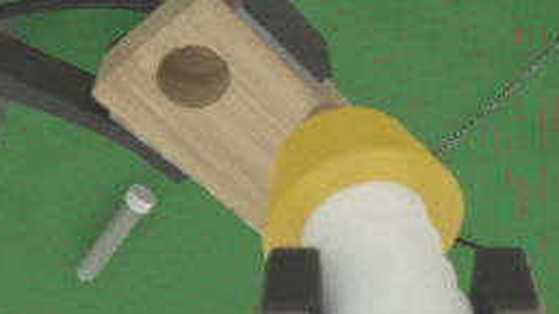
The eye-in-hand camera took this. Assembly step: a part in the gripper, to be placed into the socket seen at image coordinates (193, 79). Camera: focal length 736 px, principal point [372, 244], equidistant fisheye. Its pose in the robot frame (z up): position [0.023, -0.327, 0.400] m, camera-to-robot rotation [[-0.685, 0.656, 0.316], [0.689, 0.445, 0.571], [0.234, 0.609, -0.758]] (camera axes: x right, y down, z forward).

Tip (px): [324, 119]
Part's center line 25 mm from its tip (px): [351, 192]
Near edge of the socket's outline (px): [191, 47]
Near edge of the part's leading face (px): [325, 102]
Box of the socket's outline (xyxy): [156, 47, 230, 110]
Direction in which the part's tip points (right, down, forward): [-0.25, -0.69, 0.68]
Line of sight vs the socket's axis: 33°
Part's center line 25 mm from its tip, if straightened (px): [333, 194]
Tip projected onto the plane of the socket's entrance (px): [318, 71]
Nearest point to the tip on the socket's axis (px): [186, 128]
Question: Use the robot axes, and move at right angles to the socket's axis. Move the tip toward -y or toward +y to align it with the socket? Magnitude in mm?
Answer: 22 mm -y
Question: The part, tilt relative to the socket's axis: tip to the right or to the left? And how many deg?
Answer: 8° left
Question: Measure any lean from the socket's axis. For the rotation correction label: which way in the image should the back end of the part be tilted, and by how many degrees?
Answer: Left, 8°
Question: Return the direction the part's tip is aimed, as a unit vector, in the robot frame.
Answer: [-0.06, -0.09, -0.99]
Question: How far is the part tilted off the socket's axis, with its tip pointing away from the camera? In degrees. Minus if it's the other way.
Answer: 1
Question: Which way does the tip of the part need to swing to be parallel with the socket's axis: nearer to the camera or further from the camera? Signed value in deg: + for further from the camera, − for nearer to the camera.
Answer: -1
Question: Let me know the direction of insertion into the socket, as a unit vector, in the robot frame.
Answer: [-0.16, 0.00, -0.99]
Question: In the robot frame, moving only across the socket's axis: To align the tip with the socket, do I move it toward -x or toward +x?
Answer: +x
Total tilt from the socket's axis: 8°
